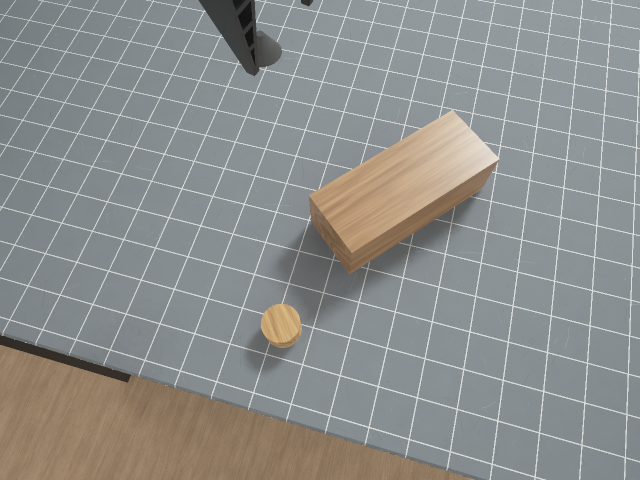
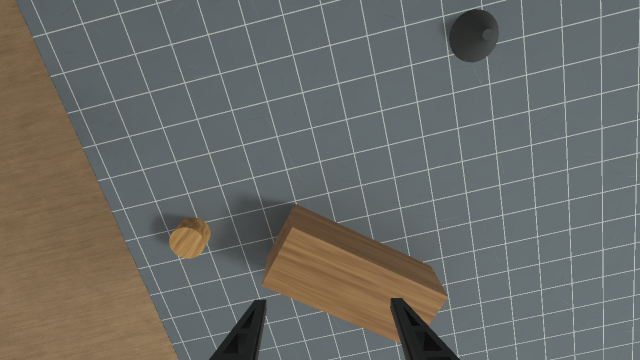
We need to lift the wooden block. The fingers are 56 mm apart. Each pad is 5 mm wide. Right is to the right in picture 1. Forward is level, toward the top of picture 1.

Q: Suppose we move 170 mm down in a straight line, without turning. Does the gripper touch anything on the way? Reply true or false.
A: false
